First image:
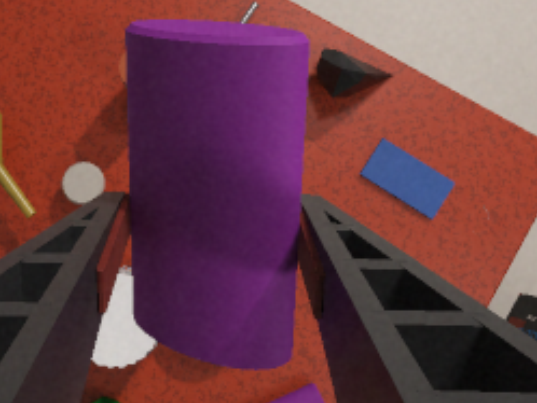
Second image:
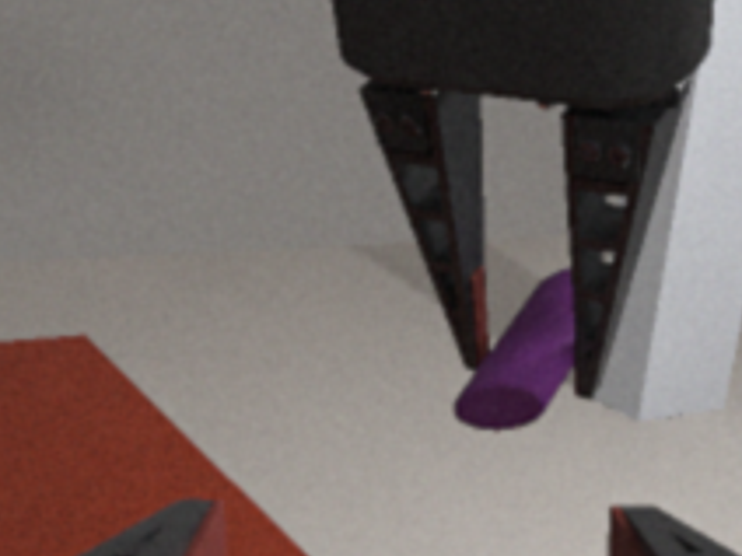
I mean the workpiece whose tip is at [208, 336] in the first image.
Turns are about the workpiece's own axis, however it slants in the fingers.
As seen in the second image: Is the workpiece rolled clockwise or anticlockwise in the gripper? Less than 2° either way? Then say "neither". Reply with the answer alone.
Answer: anticlockwise
